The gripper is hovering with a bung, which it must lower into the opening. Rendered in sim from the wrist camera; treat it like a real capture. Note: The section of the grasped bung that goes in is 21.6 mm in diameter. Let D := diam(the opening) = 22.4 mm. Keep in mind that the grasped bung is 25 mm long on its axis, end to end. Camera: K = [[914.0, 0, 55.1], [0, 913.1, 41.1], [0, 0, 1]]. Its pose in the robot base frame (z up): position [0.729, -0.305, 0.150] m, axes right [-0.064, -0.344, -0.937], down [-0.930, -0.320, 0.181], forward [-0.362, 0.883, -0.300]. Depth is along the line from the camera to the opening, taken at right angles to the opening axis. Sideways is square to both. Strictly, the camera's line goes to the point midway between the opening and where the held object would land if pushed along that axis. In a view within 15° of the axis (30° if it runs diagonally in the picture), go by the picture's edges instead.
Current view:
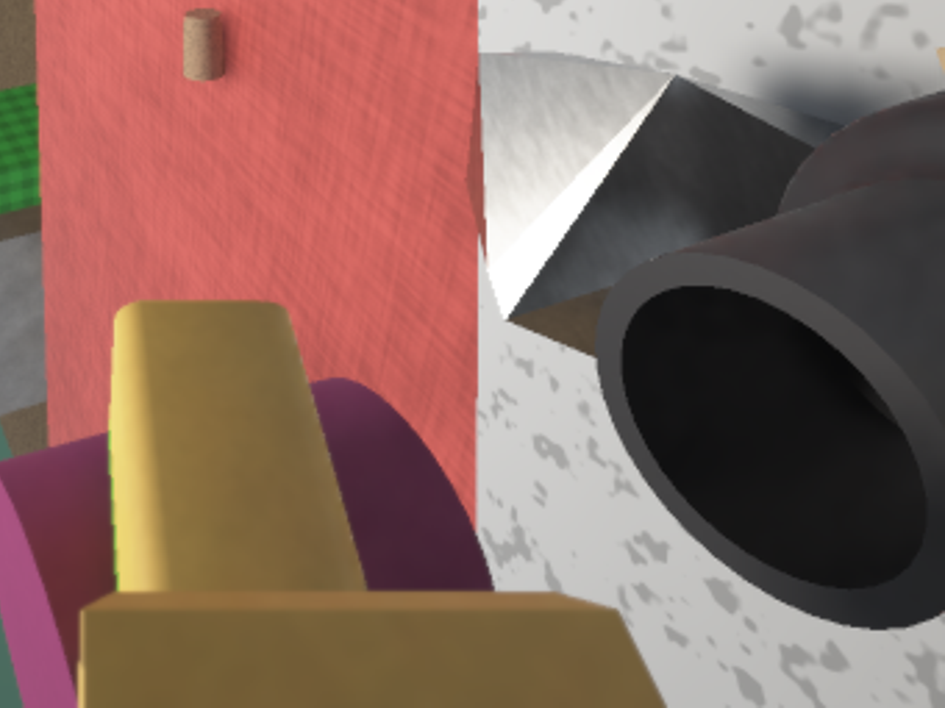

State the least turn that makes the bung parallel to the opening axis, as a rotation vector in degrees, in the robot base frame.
[0, 0, 0]
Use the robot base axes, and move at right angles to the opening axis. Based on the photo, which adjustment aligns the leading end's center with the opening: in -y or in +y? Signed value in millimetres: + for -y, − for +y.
1.5
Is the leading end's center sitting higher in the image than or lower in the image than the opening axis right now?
higher
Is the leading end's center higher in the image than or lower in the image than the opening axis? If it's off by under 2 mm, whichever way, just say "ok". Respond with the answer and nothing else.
higher
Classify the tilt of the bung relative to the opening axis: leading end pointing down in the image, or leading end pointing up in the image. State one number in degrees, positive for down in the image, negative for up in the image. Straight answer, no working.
0
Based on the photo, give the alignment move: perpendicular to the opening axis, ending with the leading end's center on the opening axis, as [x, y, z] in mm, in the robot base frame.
[-3.5, -1.5, 0.0]
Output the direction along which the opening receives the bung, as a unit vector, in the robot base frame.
[0.00, 0.00, -1.00]
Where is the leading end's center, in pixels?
(388, 526)
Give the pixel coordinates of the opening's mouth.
(751, 429)
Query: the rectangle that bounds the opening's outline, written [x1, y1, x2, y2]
[621, 285, 925, 588]
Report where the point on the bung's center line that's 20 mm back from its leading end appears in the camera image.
(112, 639)
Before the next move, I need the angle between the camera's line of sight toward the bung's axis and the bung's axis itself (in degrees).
63°
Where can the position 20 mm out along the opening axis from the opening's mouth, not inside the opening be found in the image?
(551, 516)
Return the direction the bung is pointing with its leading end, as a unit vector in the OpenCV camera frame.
[0.94, -0.18, 0.30]
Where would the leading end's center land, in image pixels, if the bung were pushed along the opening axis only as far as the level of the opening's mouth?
(741, 381)
